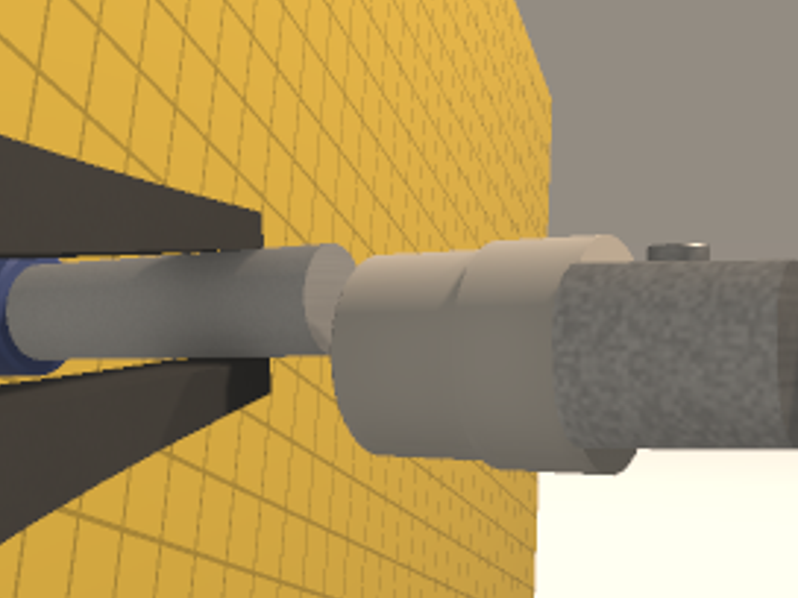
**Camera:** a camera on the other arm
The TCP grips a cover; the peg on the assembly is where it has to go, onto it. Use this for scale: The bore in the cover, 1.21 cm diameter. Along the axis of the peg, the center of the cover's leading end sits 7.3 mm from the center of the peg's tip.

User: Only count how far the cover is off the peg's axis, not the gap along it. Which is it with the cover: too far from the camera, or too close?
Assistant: Too close to the camera, 3 mm.
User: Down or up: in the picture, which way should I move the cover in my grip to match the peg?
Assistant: up
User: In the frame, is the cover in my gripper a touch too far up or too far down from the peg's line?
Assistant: down
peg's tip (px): [334, 299]
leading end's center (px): [381, 355]
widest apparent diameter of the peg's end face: 113 px
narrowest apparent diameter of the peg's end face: 59 px
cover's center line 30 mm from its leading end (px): [686, 354]
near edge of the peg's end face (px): [303, 299]
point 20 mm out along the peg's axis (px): [512, 291]
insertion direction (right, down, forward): [-0.80, 0.05, 0.60]
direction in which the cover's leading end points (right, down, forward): [-0.80, 0.04, 0.60]
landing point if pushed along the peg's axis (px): [320, 355]
